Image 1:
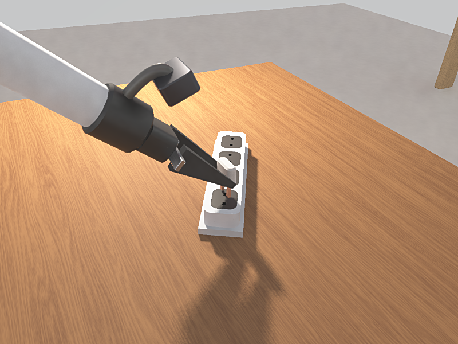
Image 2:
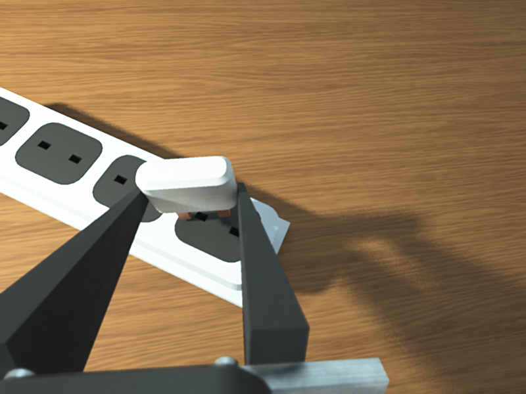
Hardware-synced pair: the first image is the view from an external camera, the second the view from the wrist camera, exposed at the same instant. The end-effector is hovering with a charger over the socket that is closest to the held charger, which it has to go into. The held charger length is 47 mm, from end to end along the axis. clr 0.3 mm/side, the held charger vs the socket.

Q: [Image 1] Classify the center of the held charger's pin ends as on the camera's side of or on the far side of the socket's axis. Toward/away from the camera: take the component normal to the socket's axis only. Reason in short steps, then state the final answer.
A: Image 1: bottom at (225, 193), socket at (224, 198)
Image 2: bottom at (205, 215), socket at (218, 224)
Let g be the gap along the axis, d the offset away from image 1's camera, and s the offset to the right in image 1
s ≈ 0.8 mm
In image 1 it looks 7.9 mm out along the axis: 0.79 g + 0.61 d = 7.9
In image 2 it looks -6.7 mm across the axis (right is positive): -0.86 d + 0.5 s = -6.7
Solving: g = 3.6 mm, d = 8.3 mm
Answer: Far side
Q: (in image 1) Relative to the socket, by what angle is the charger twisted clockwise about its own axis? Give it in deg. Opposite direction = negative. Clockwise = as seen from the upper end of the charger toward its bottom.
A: -27
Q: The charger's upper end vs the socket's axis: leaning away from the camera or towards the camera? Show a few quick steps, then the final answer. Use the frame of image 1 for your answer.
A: If it were straight, the charger would be seen about 53° from end-on
It's seen about 62° from end-on
Its upper end leans 62 - 53 = 9° away from the camera, so its bottom points towards the camera
Answer: Away
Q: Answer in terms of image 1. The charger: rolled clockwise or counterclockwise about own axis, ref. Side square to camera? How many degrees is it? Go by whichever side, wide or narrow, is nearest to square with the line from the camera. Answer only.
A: Counterclockwise, 24°
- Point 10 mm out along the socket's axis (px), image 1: (224, 193)
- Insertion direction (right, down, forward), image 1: [-0.04, 0.83, 0.56]
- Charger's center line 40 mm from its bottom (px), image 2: (187, 178)
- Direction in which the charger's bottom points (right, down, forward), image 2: [0.05, 0.47, 0.88]
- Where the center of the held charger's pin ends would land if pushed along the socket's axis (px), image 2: (205, 217)
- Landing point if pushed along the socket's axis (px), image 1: (225, 195)
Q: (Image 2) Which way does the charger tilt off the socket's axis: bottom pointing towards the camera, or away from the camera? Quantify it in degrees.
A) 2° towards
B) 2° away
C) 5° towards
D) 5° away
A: C
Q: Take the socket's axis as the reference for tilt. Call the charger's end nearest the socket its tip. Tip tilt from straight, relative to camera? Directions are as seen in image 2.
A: 5° toward the camera.
